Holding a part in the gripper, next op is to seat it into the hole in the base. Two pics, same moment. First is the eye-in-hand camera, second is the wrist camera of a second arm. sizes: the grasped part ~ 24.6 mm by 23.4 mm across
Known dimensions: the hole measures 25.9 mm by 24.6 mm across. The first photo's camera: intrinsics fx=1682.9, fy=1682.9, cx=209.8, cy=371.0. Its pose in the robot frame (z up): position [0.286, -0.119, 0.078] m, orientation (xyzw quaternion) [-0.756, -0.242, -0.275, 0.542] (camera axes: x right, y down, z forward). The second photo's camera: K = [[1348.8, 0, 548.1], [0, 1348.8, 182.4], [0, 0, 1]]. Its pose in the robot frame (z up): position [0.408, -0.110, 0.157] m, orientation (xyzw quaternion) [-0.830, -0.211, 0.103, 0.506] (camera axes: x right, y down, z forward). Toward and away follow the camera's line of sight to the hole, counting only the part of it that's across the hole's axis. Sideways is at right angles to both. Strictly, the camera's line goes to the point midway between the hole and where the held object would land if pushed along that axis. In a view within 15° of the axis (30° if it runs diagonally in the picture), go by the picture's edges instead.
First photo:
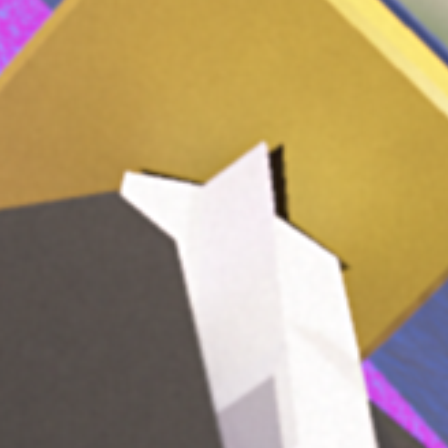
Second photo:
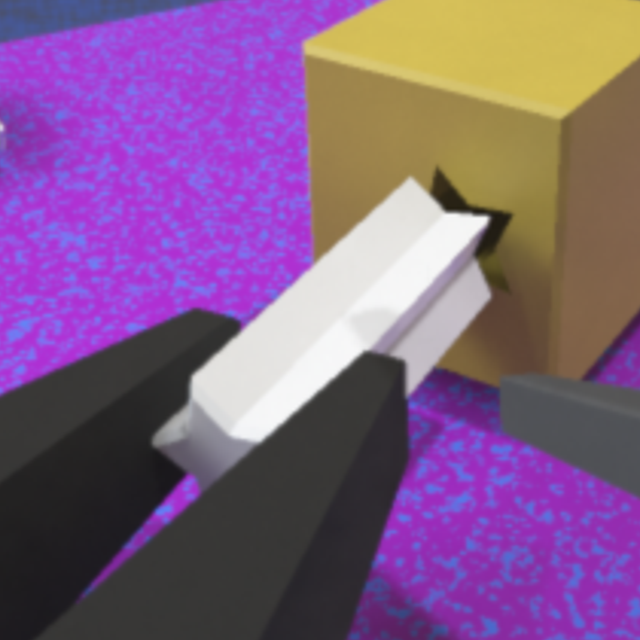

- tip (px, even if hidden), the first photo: (217,246)
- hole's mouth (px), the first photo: (230,251)
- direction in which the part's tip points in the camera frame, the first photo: [0.00, -0.36, 0.93]
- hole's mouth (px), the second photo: (456,237)
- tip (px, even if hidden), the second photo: (438,241)
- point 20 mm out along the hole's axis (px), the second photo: (393,291)
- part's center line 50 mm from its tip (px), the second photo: (280,405)
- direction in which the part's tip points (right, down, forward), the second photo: [0.37, -0.42, 0.83]
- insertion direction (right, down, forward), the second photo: [0.46, -0.40, 0.80]
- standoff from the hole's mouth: 3.3 mm
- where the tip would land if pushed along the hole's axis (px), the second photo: (447,233)
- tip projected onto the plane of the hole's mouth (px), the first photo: (219,239)
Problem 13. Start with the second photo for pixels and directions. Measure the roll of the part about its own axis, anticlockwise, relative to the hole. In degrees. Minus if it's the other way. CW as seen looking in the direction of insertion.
2
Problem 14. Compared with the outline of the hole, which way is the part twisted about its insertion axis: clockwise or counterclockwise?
It's twisted counterclockwise.
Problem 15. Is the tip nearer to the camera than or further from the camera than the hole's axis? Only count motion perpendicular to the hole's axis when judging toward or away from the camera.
further
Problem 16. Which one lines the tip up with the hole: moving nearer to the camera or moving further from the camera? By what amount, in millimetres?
nearer, 1.1 mm
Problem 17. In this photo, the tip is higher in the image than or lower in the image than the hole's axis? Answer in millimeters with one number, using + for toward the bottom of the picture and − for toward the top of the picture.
-1.5
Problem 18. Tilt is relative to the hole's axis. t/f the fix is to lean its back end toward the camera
false
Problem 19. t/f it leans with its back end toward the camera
true
